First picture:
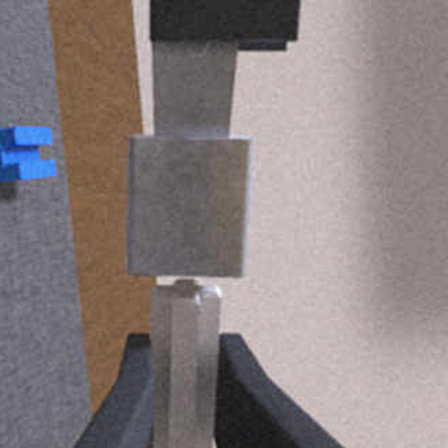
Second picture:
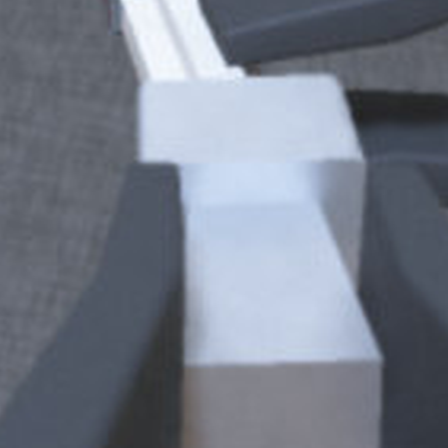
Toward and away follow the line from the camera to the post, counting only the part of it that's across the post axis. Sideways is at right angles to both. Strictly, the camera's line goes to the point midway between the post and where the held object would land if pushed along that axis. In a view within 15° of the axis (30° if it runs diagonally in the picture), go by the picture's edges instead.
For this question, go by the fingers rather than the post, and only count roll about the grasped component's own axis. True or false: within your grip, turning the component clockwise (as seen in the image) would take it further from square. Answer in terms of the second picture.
False
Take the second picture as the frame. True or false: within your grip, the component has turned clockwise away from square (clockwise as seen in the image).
False
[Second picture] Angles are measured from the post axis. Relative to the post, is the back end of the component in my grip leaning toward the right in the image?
No
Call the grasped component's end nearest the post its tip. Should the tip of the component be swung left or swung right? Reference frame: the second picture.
It should be swung left.
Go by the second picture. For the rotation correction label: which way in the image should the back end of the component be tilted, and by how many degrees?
Right, 6°
